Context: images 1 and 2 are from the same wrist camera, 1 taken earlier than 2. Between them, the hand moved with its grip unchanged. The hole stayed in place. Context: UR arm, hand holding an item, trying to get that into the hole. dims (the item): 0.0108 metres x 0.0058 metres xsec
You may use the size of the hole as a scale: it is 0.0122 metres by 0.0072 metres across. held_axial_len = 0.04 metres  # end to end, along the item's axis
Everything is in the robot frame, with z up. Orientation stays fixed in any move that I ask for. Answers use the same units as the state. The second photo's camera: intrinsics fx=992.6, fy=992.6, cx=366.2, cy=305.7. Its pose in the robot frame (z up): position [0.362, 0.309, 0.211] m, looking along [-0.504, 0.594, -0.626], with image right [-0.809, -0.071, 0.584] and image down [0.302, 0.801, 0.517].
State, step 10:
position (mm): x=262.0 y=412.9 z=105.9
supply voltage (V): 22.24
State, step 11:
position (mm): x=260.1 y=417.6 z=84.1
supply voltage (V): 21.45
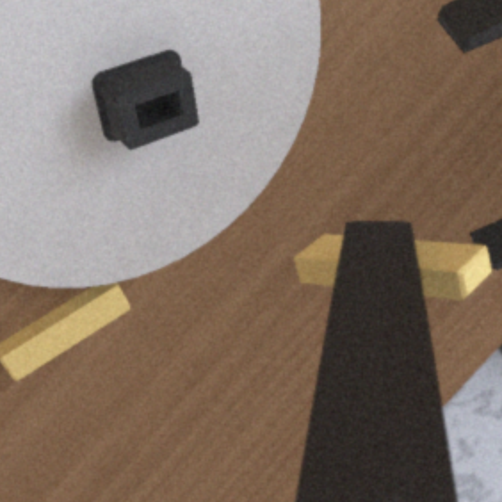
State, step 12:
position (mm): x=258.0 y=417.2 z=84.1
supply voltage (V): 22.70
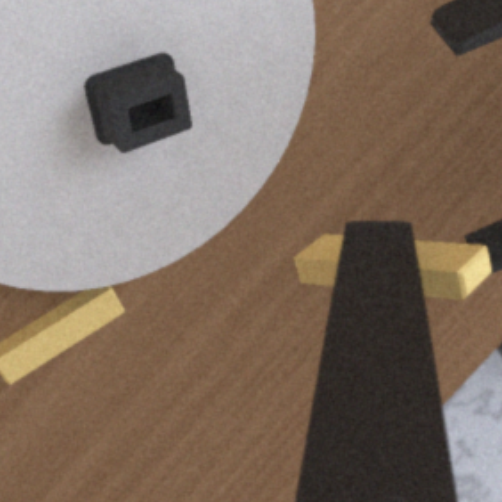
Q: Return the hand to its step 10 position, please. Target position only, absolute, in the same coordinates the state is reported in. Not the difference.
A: x=262.0 y=412.9 z=105.9

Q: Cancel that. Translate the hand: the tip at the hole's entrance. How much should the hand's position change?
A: x=-3.2 y=2.7 z=-79.8
